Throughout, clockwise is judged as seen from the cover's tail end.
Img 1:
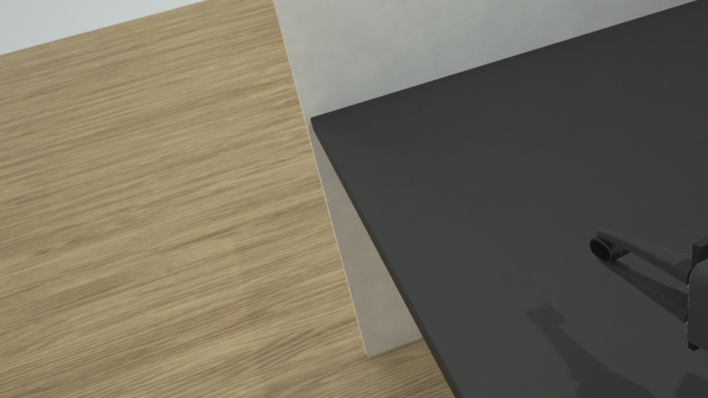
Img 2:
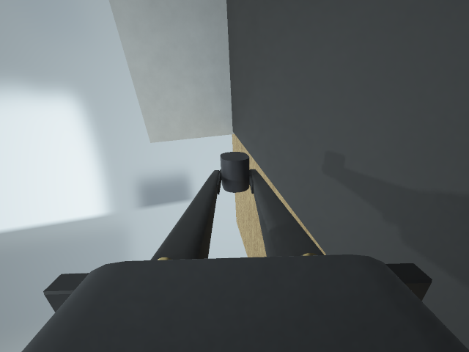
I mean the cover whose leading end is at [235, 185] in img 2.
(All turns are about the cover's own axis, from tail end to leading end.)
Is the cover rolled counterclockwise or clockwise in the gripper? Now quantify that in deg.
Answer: Counterclockwise, 11.2 deg
